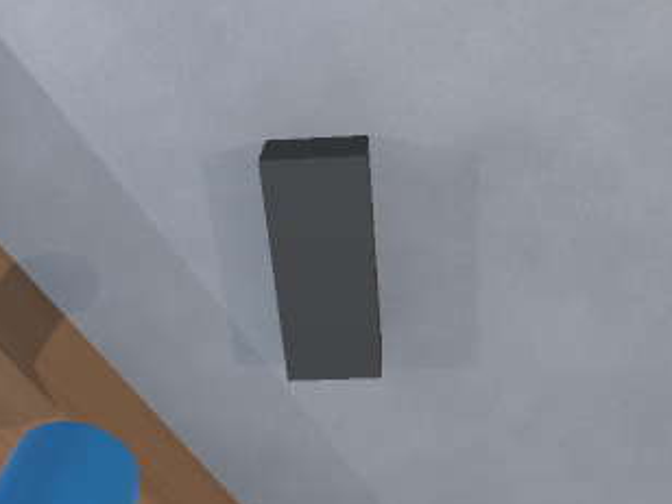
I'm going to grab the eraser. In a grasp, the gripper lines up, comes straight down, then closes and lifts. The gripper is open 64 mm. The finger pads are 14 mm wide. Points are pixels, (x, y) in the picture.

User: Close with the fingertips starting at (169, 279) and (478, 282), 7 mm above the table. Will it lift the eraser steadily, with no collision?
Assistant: Yes.
